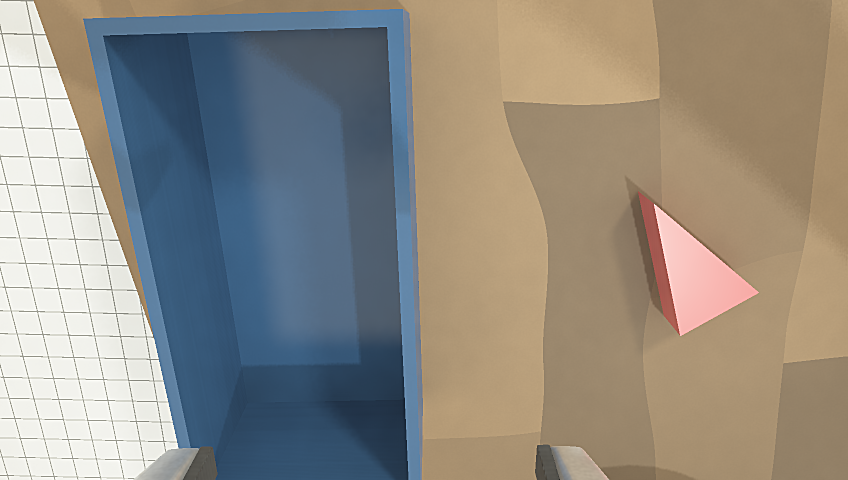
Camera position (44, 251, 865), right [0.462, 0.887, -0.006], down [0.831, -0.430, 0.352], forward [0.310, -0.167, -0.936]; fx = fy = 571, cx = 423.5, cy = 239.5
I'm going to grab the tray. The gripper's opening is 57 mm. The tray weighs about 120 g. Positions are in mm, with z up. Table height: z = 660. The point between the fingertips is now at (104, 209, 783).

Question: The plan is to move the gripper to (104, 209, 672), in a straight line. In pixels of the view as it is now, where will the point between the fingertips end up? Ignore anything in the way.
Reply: (401, 239)

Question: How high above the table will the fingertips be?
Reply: 12 mm

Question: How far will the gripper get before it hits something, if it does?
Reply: All the way
